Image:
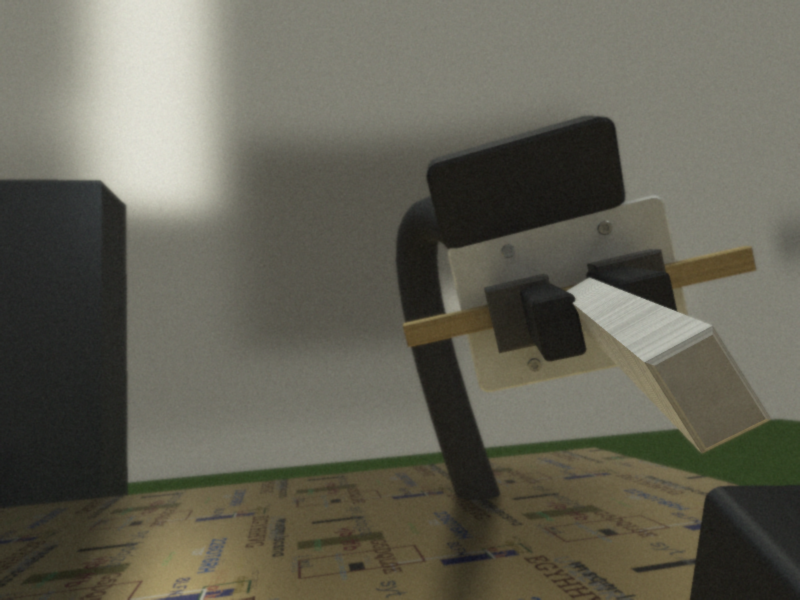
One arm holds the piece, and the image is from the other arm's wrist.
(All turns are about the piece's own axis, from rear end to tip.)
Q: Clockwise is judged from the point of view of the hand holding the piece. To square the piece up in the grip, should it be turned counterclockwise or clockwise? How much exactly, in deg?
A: Counterclockwise, 19°
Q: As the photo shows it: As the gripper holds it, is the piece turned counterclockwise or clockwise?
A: Counterclockwise
